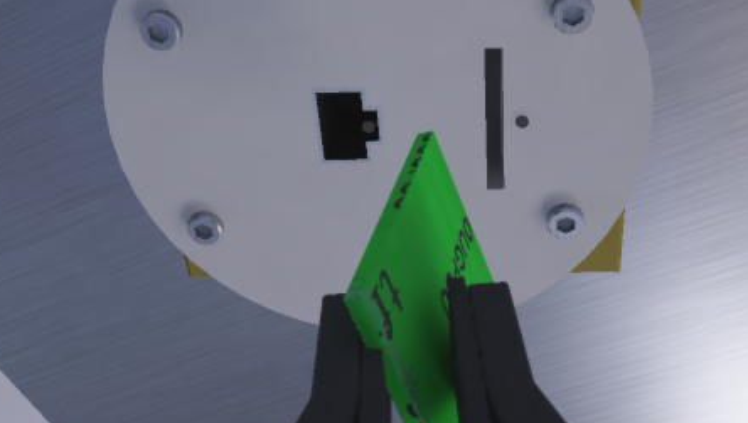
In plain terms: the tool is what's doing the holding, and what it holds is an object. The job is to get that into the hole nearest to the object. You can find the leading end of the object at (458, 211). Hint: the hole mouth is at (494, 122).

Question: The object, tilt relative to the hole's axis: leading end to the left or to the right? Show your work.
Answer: Leading end at (458, 211)
30 mm back along its center line: (404, 381)
If it were straight, that would be at (456, 387)
The difference has a component of 52.1 px to the left
At about 10.26 px/mm, that's 52.1 / 10.26 = 5.1 mm
Its tail end leans asin(5.1 / 30) = 10° that way, so its leading end points to the right
Answer: Right
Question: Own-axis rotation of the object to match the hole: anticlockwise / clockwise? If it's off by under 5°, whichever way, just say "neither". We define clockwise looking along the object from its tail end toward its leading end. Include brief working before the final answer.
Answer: Across its leading end, its midline runs from (450, 213) to (465, 210)
Matched to the hole, that would run from (450, 210) to (466, 212)
So it's rolled about 18° anticlockwise
Answer: Clockwise
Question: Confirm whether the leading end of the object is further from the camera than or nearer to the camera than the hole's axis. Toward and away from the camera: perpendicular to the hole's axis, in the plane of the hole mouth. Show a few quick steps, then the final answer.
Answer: Leading end at (458, 211), hole at (494, 122)
Gap along the axis ≈ 25.6 mm
Pushed straight in, it lands at (458, 117)
Its miss has a component of 6.2 px nearer to the camera
Scale that way ≈ 5.73 px/mm
Offset = 6.2 / 5.73 = 1.1 mm
Answer: Nearer
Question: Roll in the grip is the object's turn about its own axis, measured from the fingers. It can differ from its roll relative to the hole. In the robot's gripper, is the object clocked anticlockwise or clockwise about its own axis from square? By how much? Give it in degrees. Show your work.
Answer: Across its leading end, its midline runs from (450, 213) to (465, 210)
Square in the fingers, that would run from (450, 210) to (466, 212)
So it's rolled about 17° anticlockwise
Answer: Anticlockwise, 17°
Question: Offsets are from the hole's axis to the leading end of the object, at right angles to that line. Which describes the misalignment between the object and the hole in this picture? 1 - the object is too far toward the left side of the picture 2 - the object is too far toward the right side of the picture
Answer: 1
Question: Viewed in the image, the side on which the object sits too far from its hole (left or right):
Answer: Left
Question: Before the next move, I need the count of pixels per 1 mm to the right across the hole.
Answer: 6.5
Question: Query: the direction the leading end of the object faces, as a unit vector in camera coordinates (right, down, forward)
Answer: [0.24, -0.49, 0.84]
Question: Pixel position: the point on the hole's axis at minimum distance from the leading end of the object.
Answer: (501, 217)
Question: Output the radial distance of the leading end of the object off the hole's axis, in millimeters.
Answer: 5.5 mm
